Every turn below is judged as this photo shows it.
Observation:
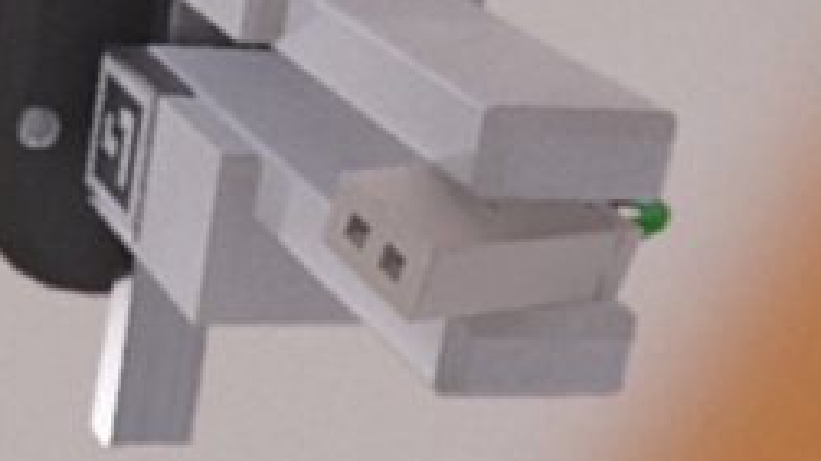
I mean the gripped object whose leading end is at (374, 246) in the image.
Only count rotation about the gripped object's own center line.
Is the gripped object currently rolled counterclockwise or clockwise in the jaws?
clockwise
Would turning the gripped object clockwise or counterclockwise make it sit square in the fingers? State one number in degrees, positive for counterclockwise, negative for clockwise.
12
